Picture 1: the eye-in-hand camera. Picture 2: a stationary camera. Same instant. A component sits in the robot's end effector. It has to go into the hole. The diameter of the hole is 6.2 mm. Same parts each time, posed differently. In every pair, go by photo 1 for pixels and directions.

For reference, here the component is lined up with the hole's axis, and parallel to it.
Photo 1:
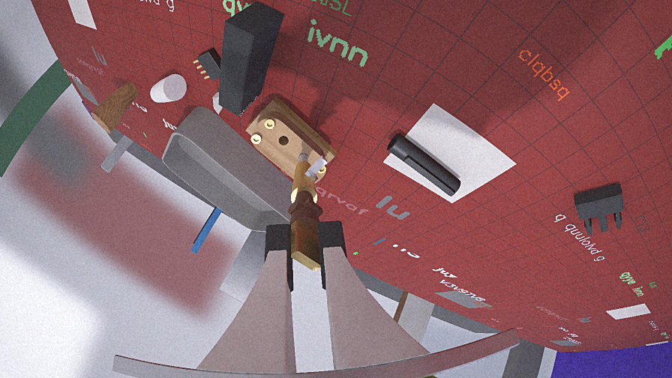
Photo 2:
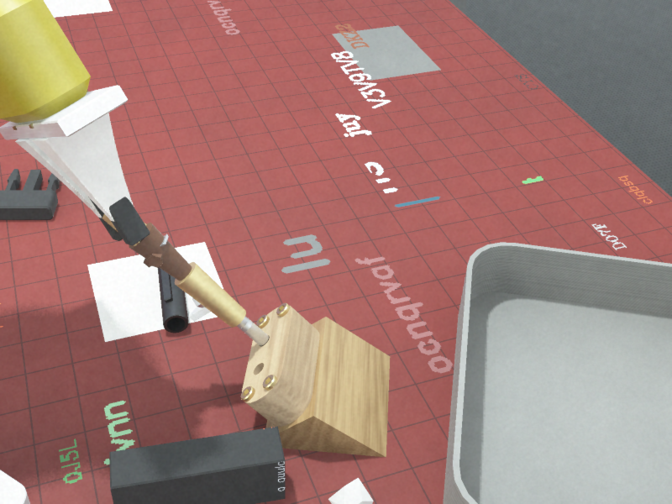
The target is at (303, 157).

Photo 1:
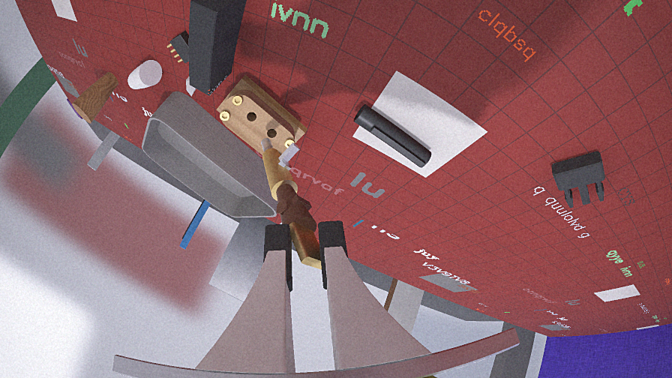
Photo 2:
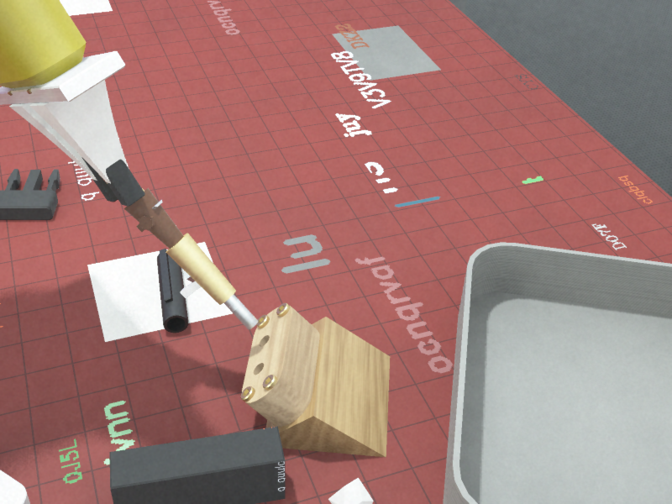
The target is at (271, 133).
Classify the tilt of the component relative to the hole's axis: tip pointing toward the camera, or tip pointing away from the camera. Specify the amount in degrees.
toward, 4°
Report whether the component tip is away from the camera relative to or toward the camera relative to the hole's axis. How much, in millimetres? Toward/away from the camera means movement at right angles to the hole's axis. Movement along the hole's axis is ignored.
away, 2.5 mm

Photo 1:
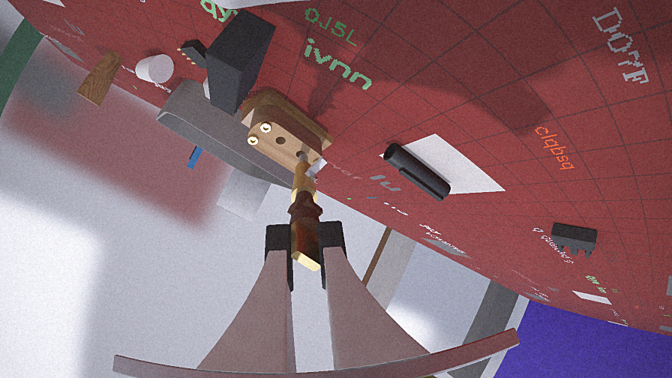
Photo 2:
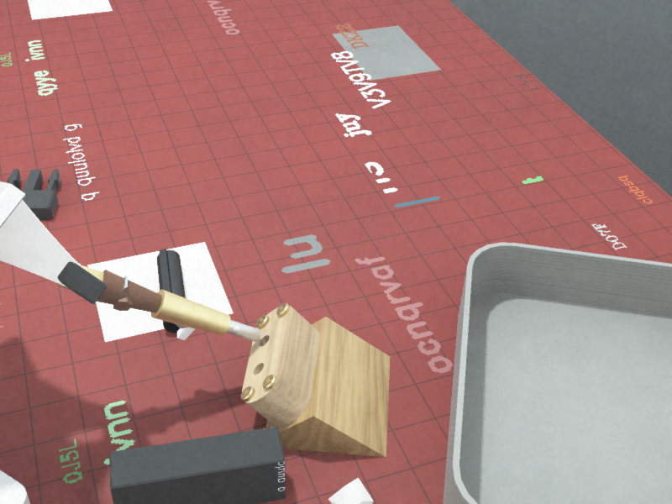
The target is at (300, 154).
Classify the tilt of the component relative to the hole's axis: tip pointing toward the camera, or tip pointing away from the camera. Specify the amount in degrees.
away, 20°

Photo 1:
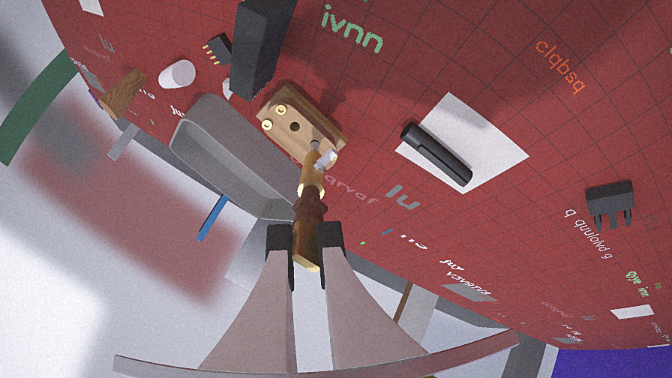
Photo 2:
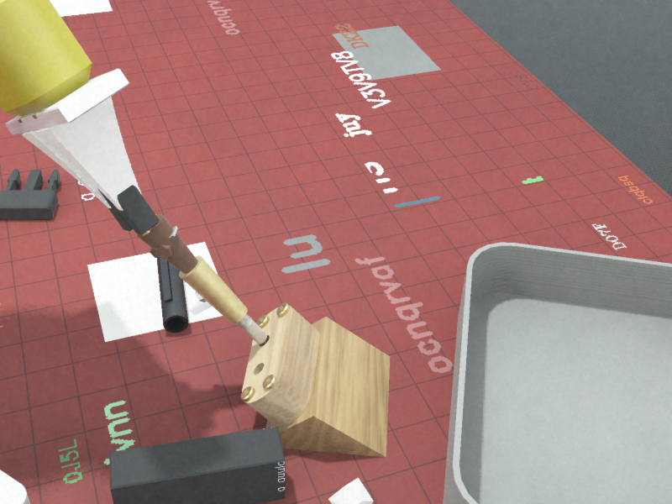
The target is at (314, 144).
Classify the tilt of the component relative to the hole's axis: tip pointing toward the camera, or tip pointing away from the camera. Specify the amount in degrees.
toward, 4°
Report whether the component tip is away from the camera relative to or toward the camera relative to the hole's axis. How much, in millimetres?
0.0 mm

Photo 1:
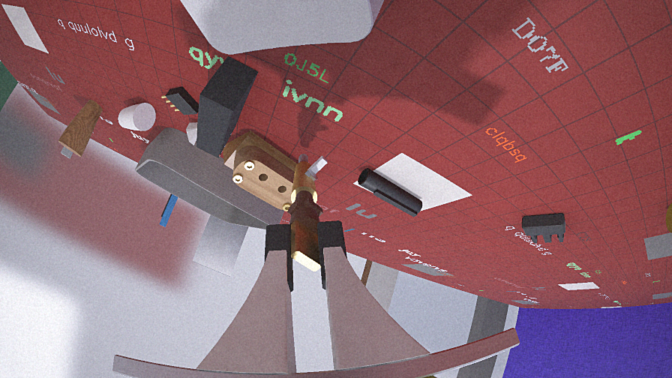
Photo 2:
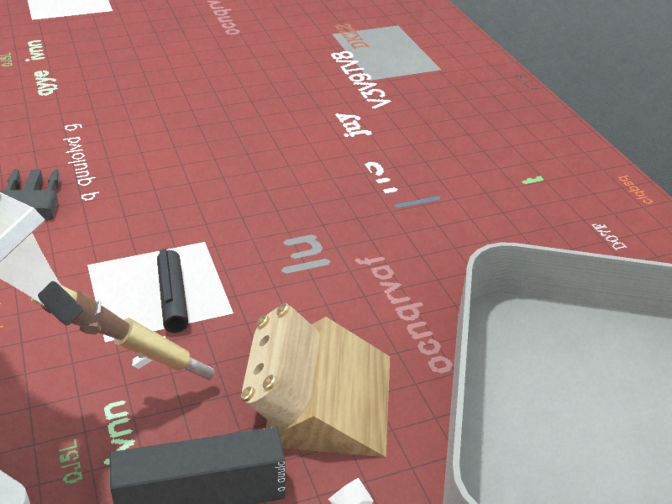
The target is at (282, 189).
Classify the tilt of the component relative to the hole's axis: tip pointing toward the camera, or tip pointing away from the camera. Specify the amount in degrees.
away, 11°
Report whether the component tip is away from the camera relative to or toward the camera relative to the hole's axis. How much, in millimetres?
toward, 23.5 mm
